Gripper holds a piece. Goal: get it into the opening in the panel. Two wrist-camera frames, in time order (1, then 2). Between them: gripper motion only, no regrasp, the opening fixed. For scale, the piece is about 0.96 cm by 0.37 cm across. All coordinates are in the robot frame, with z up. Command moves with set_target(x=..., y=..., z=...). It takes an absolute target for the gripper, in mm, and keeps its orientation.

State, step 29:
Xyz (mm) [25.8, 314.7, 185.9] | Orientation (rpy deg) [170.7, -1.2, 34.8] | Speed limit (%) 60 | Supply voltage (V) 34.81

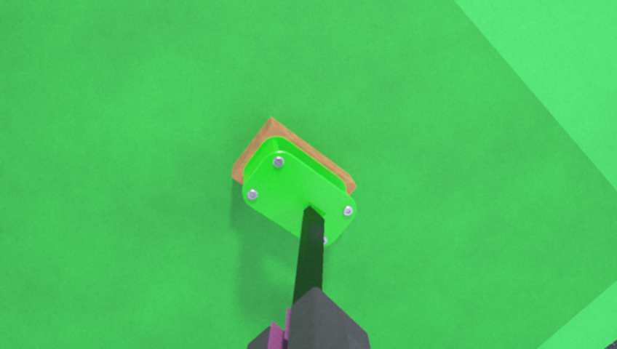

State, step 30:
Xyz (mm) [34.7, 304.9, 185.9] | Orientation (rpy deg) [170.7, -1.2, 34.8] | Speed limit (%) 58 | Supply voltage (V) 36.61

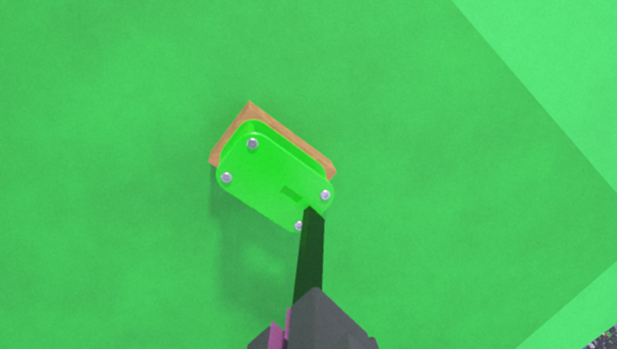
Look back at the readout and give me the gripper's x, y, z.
[34.7, 304.9, 185.9]
